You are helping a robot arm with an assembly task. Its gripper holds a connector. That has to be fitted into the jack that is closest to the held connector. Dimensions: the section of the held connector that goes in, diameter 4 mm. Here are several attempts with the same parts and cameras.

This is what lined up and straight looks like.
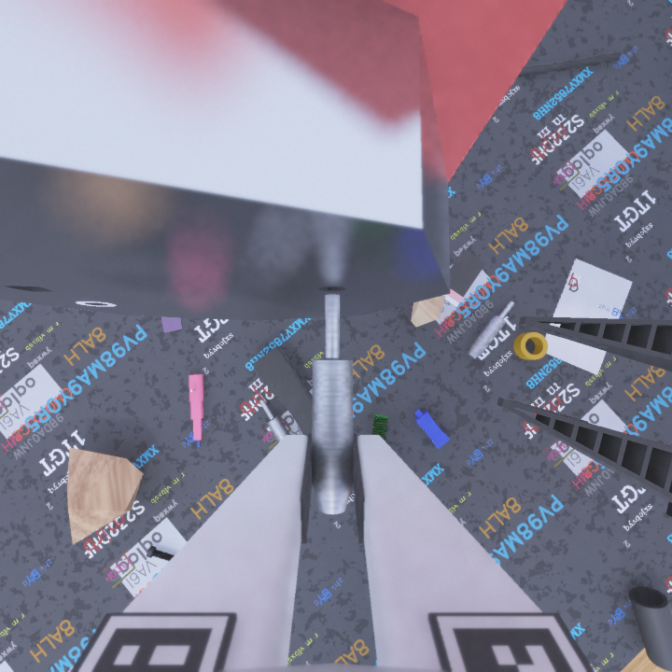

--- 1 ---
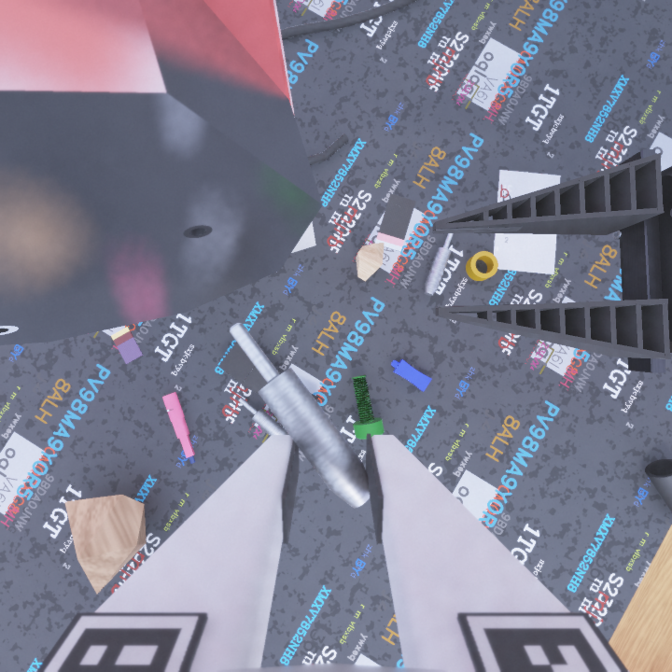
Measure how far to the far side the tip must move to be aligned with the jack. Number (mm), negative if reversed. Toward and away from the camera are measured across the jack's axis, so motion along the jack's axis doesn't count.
-2
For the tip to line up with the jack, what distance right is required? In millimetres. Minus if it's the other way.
-2
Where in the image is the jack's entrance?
(198, 231)
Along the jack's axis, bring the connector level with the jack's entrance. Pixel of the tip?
(207, 233)

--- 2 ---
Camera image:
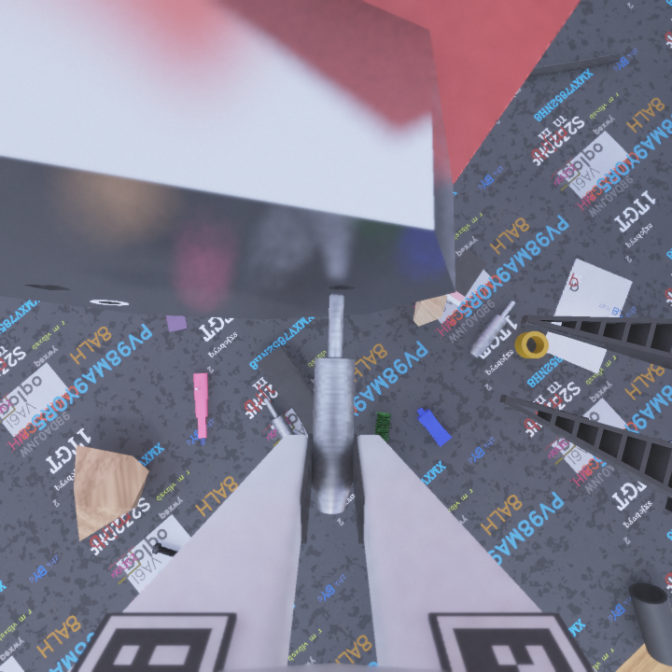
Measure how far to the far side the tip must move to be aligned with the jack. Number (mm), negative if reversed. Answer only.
1
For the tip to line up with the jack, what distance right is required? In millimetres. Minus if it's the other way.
1
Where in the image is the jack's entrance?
(341, 287)
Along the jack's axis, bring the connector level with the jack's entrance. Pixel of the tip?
(336, 287)

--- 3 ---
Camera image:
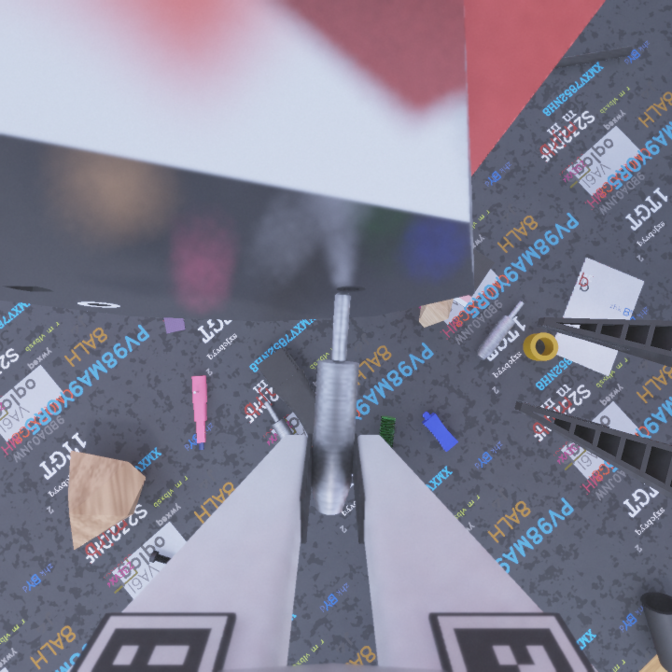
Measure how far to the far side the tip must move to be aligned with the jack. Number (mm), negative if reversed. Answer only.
-2
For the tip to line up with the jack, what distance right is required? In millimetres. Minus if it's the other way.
2
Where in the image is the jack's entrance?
(351, 288)
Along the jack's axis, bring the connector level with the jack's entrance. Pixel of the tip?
(342, 290)

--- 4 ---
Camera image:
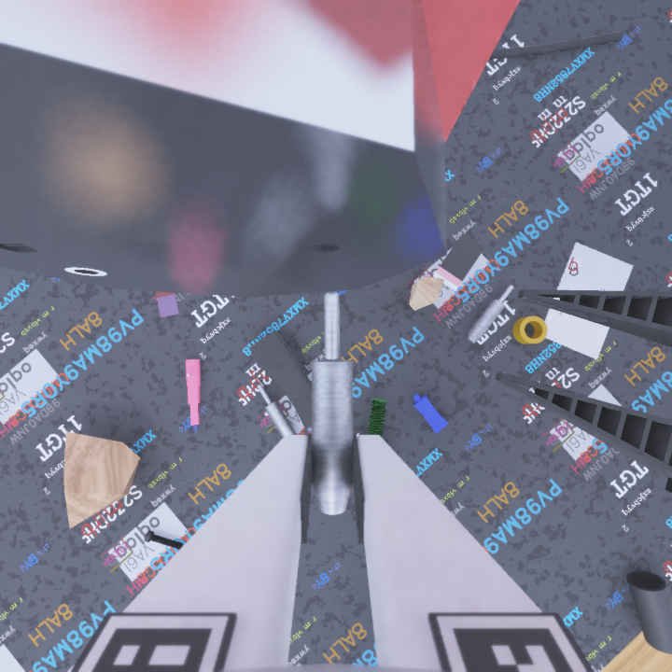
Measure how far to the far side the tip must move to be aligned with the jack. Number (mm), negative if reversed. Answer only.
-1
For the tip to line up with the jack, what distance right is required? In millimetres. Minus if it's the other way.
-2
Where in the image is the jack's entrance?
(325, 247)
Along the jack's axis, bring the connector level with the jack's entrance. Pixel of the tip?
(331, 249)

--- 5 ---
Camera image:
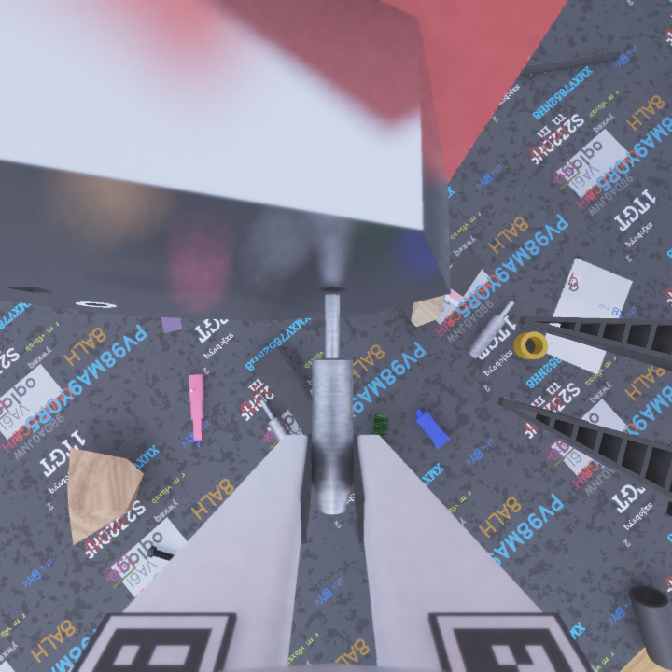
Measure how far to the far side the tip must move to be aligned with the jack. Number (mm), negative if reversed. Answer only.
0
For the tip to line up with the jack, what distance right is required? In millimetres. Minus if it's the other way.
0
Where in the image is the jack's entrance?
(332, 289)
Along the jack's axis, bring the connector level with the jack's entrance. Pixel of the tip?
(332, 289)

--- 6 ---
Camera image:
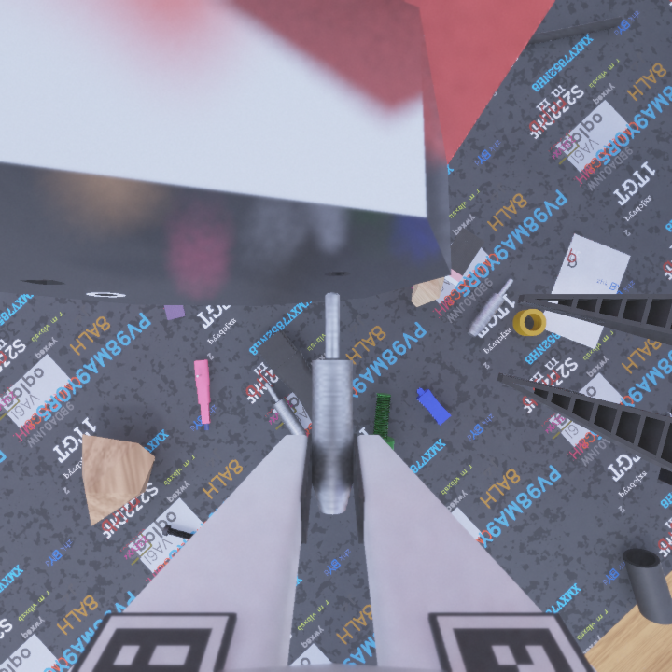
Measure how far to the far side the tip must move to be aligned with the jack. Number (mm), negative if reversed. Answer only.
3
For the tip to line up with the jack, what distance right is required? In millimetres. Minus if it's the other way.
2
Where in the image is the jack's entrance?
(337, 273)
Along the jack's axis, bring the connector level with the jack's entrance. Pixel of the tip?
(331, 271)
